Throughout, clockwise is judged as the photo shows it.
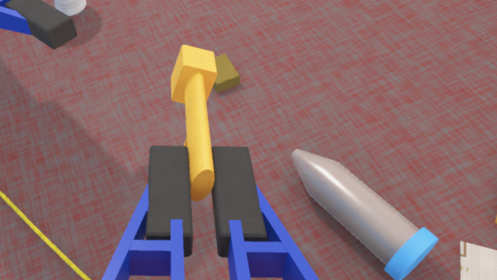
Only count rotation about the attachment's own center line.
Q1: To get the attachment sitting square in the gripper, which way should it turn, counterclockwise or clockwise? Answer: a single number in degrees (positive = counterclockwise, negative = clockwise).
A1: +15.0
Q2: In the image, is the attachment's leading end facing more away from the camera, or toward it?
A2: away
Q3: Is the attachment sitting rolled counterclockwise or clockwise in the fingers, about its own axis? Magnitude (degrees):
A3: 15.0° clockwise
